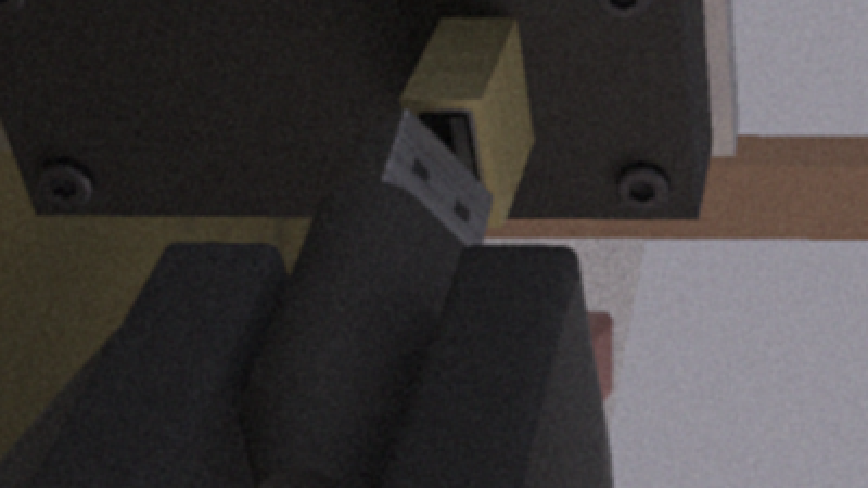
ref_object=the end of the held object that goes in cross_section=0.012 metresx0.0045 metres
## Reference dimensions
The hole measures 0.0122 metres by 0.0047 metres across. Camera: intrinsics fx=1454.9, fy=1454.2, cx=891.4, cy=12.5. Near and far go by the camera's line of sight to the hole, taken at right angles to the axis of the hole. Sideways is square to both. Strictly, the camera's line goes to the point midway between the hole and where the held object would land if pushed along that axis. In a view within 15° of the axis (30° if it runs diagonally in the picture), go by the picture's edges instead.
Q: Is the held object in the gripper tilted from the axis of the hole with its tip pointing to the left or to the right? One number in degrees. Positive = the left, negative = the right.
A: 5

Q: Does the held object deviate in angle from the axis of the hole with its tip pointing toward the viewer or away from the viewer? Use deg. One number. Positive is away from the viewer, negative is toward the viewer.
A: 3

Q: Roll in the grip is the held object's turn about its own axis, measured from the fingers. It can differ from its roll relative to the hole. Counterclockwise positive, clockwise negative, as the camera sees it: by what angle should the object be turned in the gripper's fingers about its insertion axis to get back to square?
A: -31°

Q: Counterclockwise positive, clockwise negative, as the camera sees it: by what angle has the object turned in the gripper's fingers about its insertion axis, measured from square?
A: 31°

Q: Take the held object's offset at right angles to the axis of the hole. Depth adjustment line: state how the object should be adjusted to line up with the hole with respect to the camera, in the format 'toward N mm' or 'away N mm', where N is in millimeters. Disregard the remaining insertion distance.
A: away 3.4 mm

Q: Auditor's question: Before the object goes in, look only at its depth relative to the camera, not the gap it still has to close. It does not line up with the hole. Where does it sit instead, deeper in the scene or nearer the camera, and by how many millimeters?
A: Nearer the camera, 3.4 mm

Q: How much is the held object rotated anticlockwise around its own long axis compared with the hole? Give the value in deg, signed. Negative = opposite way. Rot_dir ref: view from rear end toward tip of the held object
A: 31

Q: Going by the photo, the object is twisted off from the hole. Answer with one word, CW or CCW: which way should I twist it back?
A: CW

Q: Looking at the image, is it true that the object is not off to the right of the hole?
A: Yes

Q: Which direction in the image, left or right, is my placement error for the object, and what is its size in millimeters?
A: Left, 1.7 mm
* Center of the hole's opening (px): [452, 165]
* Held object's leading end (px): [432, 163]
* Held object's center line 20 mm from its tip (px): [387, 317]
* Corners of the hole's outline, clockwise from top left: [417, 111], [468, 111], [486, 216], [437, 216]
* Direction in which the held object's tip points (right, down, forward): [-0.09, -0.51, 0.86]
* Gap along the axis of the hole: 4.9 mm
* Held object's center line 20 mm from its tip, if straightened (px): [363, 318]
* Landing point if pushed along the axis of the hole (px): [447, 132]
